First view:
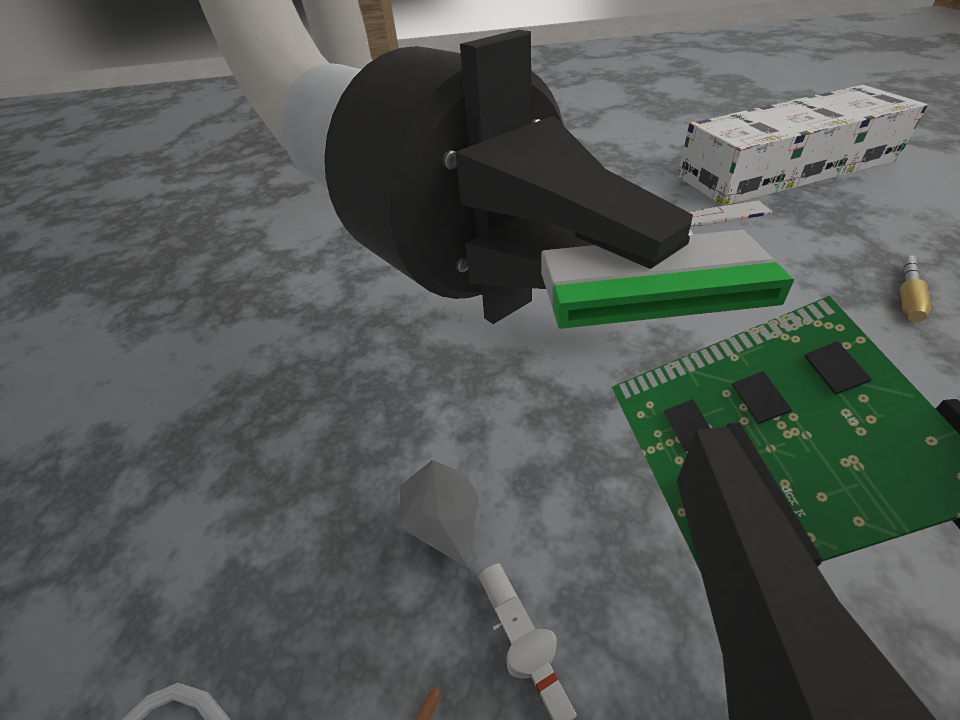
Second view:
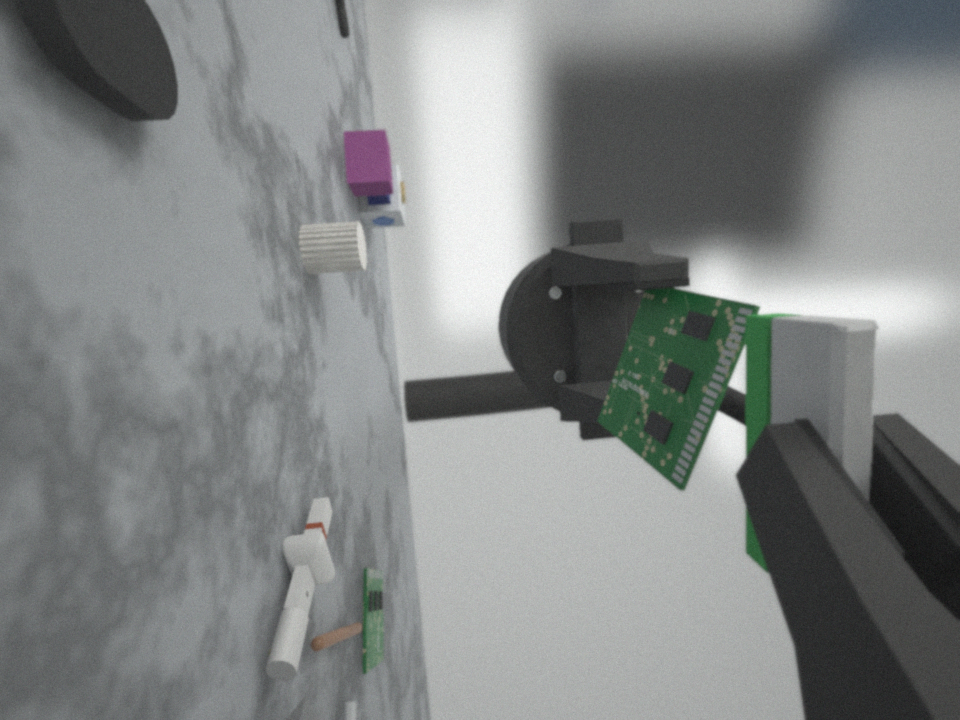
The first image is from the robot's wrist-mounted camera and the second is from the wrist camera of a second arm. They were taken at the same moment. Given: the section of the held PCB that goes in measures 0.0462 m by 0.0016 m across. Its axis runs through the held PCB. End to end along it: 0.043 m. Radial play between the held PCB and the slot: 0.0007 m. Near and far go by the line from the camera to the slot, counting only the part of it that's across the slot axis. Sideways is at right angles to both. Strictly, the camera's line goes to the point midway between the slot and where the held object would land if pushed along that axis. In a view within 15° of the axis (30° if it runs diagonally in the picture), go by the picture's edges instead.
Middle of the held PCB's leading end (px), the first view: (715, 344)
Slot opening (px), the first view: (674, 304)
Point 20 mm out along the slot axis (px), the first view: (713, 366)
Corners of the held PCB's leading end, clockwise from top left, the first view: (613, 385), (826, 296), (825, 300), (614, 388)
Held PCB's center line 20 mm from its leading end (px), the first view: (771, 426)
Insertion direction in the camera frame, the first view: [-0.08, -0.67, 0.74]
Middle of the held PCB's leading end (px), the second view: (719, 402)
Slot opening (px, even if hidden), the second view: (762, 437)
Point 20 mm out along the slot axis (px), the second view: (713, 413)
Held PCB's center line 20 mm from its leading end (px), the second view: (667, 376)
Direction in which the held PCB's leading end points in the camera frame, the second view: [0.24, 0.26, -0.94]
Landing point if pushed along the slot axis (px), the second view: (746, 414)
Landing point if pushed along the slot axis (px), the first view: (694, 313)

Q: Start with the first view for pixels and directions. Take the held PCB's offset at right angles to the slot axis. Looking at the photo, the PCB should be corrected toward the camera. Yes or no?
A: Yes

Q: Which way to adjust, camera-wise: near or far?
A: Near.

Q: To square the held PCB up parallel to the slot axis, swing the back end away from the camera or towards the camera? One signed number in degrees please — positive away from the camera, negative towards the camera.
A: -14.0

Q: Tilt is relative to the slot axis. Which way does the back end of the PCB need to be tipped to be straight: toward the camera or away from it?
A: The back end needs to be tipped toward the camera.

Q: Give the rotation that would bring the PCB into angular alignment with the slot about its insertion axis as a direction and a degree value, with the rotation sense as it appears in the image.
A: clockwise 20.6 deg

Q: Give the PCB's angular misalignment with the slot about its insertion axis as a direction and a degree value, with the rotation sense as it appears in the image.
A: anticlockwise 20.6 deg

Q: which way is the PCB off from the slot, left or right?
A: right

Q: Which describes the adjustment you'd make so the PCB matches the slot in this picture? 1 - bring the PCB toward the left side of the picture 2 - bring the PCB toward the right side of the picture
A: 1

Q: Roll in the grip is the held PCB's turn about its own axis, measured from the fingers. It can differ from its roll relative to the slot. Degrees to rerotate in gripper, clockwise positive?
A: +19.8°

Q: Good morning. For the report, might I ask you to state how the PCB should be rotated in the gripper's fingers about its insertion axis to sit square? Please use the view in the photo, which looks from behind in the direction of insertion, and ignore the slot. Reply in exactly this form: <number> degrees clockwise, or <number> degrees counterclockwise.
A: 19.8 degrees clockwise

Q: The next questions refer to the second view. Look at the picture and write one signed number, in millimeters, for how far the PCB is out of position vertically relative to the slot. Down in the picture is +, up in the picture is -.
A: -3.0 mm

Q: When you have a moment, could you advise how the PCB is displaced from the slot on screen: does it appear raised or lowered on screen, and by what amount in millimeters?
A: Raised, 3.0 mm

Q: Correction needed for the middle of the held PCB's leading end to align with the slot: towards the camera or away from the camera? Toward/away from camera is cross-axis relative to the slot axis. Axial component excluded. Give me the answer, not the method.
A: Away
